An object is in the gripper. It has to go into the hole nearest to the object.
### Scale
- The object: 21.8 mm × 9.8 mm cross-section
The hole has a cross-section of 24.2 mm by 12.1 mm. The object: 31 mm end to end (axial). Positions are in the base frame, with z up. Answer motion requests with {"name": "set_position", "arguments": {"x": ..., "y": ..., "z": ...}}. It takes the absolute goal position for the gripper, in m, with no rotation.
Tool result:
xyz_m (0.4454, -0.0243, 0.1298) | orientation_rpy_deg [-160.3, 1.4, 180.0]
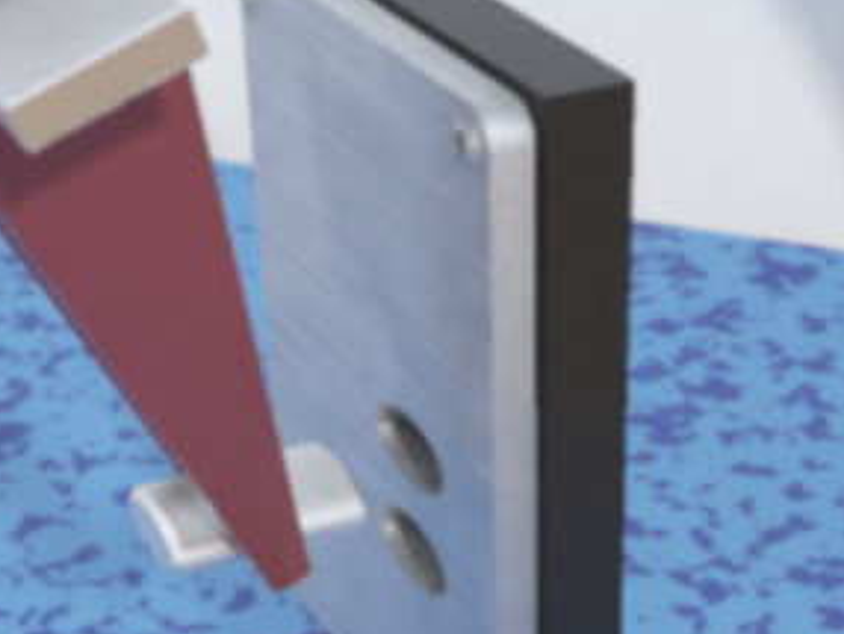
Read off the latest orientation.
[-160.3, 1.4, 180.0]

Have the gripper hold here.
{"name": "set_position", "arguments": {"x": 0.4454, "y": -0.0243, "z": 0.1298}}
